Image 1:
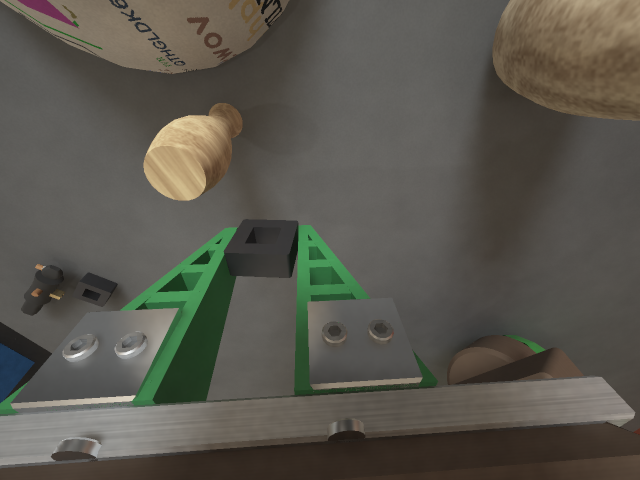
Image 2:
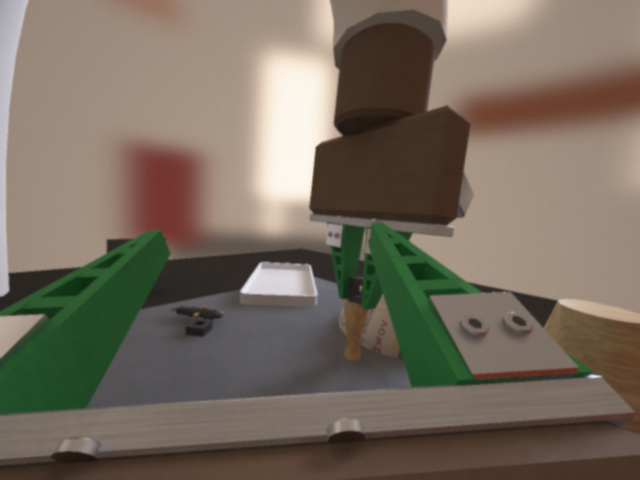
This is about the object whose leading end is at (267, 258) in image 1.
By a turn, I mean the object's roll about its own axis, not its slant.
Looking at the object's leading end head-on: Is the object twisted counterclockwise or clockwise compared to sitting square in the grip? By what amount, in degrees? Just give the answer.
8 degrees counterclockwise
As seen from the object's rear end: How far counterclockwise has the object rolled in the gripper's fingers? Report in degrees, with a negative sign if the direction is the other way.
-8
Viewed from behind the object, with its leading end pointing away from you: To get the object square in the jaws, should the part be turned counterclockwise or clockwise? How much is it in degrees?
8 degrees counterclockwise
